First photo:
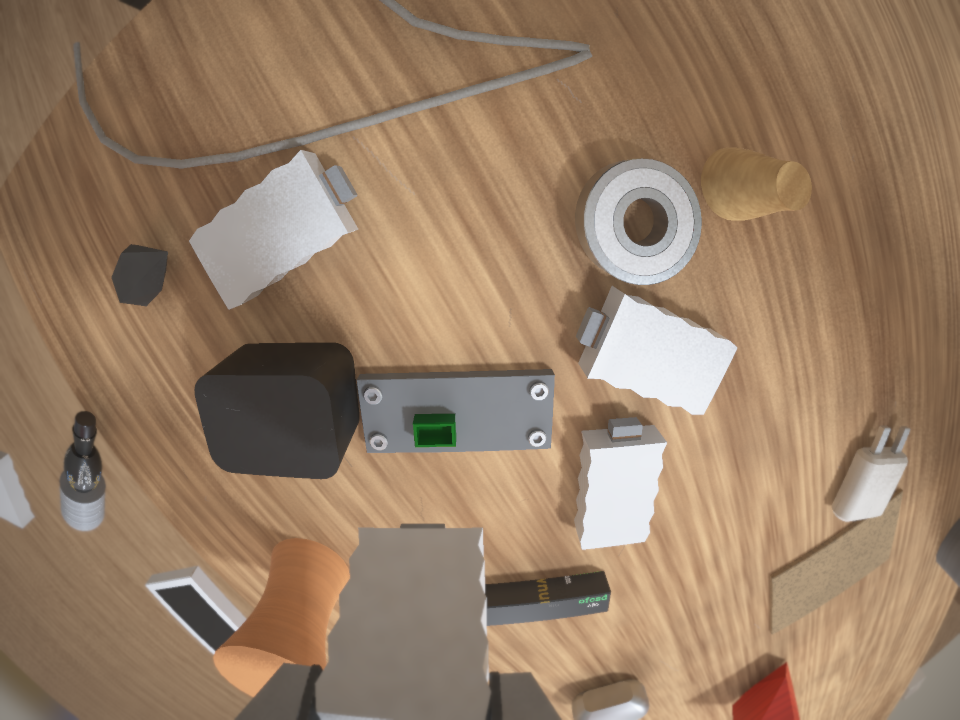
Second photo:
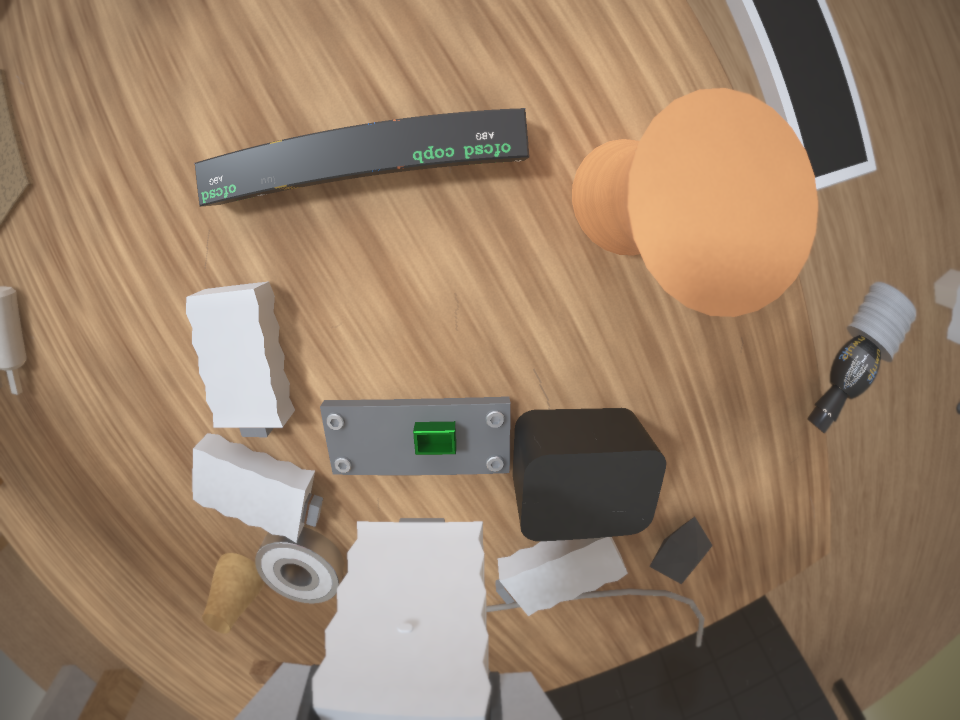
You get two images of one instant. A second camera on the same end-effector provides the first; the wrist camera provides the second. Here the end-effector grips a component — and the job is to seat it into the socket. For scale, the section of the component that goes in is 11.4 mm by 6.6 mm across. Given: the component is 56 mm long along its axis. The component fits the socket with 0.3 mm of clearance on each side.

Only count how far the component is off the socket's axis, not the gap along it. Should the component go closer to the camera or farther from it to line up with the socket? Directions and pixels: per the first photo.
Closer
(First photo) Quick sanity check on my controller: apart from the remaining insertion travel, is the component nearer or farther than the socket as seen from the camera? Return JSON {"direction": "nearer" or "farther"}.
{"direction": "farther"}
